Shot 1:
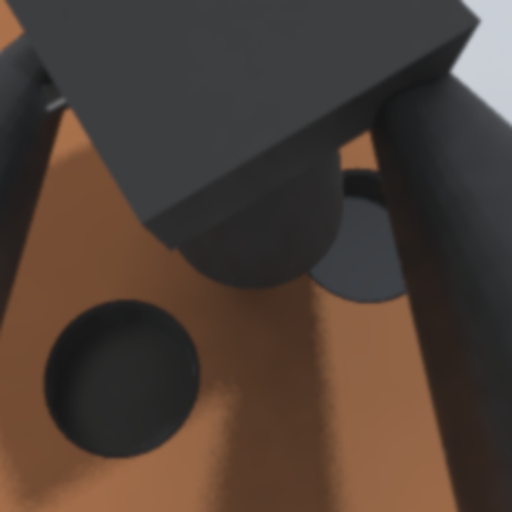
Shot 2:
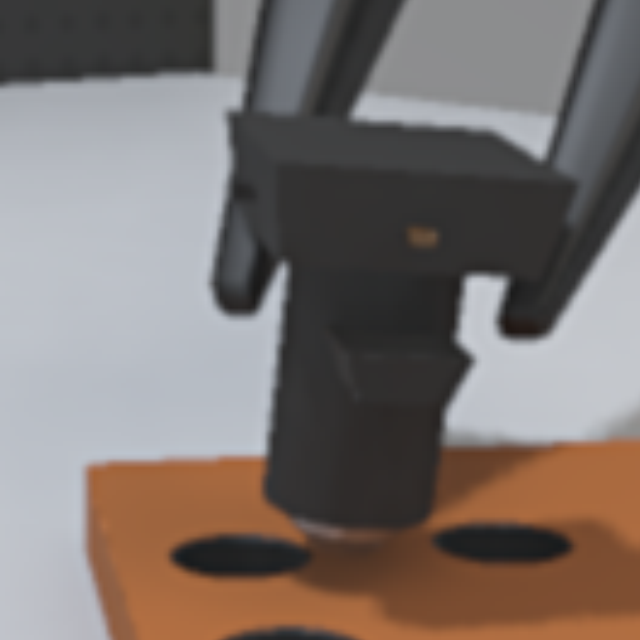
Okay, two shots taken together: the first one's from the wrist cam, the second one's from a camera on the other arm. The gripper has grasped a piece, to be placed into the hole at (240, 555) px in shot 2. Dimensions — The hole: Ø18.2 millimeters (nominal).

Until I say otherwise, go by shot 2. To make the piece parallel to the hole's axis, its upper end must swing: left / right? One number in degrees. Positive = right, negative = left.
-5.7

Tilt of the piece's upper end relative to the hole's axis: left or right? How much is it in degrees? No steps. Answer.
right, 5.7°

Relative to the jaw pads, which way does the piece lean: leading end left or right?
left

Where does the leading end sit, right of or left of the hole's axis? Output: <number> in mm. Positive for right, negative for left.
14

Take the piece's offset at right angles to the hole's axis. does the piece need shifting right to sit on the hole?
no

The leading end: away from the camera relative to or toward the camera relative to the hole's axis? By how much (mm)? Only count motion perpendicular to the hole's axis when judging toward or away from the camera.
toward, 4 mm

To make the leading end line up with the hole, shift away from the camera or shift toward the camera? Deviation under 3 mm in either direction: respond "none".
away

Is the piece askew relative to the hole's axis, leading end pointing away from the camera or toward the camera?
away
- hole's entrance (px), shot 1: [363, 233]
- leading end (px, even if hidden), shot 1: [258, 225]
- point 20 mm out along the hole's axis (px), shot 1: [378, 160]
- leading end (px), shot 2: [341, 544]
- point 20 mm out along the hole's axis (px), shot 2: [240, 413]
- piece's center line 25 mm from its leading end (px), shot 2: [364, 363]
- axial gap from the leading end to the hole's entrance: 3 mm
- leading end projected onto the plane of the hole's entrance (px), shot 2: [341, 567]
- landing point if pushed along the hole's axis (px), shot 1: [258, 236]

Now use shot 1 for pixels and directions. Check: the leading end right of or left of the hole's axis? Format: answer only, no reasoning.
left

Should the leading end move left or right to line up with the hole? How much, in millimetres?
right, 14 mm
